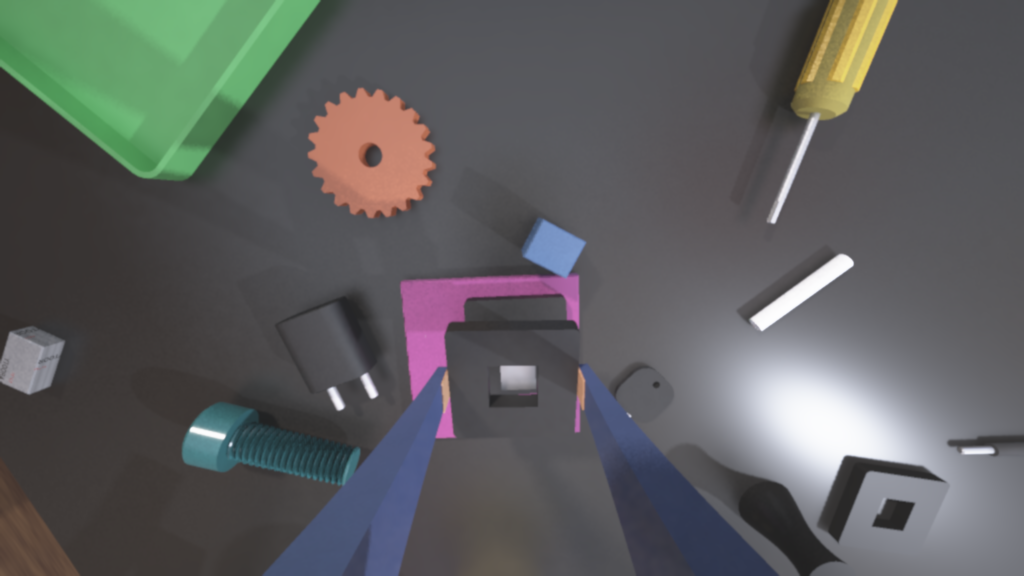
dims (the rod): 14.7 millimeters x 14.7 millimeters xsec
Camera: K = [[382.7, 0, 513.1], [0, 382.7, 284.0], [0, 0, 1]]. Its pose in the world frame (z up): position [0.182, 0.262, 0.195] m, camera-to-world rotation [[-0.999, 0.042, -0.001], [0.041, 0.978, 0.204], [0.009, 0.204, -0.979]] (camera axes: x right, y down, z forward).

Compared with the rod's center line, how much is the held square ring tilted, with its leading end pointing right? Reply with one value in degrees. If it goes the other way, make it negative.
1
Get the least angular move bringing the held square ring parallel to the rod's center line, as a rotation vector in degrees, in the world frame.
[10, -1, 0]
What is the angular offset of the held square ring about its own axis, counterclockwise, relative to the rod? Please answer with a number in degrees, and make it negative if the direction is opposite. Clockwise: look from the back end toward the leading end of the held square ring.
-1
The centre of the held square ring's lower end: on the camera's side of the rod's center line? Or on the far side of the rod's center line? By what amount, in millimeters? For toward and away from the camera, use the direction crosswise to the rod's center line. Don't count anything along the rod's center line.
1.8 mm to the camera's side
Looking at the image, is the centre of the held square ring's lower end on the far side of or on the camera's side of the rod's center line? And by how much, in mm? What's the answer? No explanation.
1.8 mm to the camera's side
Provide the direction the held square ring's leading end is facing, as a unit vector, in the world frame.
[-0.02, -0.18, -0.98]
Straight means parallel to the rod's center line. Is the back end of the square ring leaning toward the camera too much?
No
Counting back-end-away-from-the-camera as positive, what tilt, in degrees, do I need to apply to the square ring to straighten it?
-10 degrees
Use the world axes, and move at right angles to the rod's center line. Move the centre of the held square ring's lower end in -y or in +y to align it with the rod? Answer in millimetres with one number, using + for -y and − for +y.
-1.8
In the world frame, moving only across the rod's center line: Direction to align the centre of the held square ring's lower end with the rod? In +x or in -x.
-x
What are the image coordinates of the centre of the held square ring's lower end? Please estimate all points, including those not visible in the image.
(513, 374)
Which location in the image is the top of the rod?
(518, 373)
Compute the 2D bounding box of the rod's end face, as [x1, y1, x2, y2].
[500, 356, 536, 390]
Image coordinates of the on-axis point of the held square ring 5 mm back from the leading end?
(513, 382)
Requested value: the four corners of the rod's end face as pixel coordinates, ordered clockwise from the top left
(500, 358), (535, 356), (536, 389), (501, 390)
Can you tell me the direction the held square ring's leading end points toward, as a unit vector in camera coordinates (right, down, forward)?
[0.00, -0.37, 0.93]
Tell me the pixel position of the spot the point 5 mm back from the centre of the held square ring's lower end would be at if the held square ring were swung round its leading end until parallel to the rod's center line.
(513, 380)
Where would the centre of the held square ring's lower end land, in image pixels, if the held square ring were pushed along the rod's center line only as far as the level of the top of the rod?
(513, 370)
